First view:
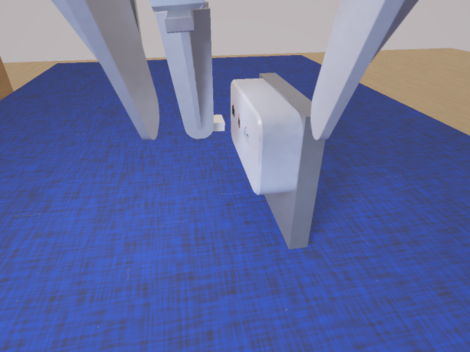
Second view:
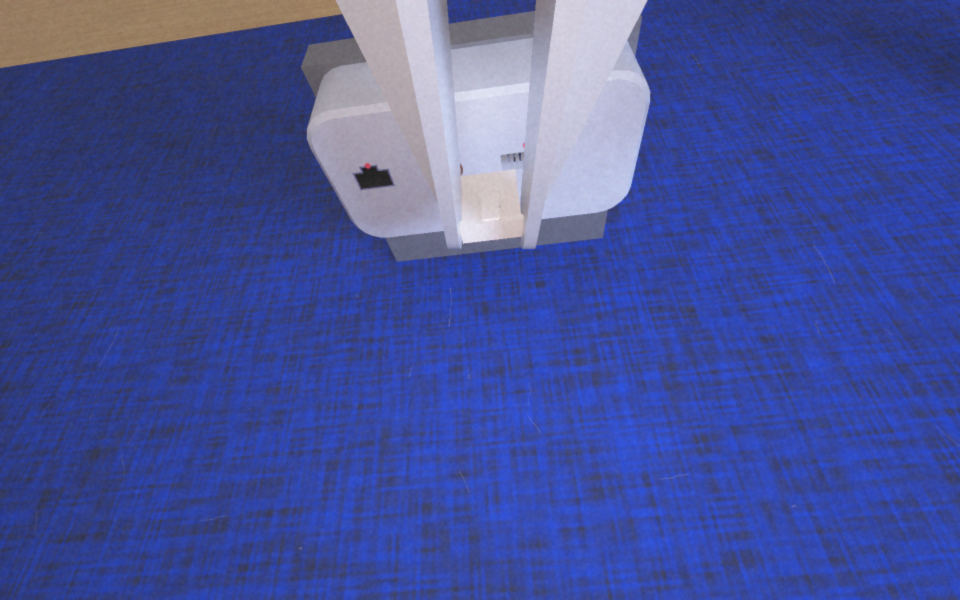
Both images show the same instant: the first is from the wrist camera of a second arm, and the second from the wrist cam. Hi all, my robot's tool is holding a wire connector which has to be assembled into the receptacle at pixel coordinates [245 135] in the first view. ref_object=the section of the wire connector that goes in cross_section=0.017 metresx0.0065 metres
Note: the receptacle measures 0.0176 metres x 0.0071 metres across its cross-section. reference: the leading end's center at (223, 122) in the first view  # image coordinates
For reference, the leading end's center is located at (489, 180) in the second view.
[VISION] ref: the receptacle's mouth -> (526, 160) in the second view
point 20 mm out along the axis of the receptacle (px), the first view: (219, 137)
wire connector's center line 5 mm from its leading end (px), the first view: (216, 122)
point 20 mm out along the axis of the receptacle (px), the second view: (532, 200)
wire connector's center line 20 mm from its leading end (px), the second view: (492, 225)
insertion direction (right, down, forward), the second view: [-0.06, -0.84, 0.54]
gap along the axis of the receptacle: 15.0 mm
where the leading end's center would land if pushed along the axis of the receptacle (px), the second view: (486, 150)
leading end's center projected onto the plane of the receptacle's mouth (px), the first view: (242, 121)

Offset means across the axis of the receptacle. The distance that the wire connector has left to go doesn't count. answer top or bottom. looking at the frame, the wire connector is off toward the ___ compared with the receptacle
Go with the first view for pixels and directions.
top

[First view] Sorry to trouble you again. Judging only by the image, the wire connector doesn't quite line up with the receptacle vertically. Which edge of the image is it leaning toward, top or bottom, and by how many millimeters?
Top, 10.9 mm

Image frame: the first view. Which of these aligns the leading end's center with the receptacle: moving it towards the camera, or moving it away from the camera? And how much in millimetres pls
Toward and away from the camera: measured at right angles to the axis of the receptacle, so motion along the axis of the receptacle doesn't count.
towards, 9.7 mm

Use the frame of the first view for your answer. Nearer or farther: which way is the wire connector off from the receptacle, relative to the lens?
Farther

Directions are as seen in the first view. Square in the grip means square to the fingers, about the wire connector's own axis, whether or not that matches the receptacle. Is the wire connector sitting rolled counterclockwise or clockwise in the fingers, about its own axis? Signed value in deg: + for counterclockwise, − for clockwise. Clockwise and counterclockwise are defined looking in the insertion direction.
7

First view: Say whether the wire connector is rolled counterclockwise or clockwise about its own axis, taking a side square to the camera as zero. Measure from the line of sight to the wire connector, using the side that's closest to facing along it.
clockwise

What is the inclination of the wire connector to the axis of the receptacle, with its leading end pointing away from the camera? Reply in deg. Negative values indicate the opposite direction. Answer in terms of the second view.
2

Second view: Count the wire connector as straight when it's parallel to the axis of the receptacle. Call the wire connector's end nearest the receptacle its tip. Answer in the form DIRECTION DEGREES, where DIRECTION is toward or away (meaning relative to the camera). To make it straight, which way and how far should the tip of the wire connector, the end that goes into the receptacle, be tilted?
toward 2
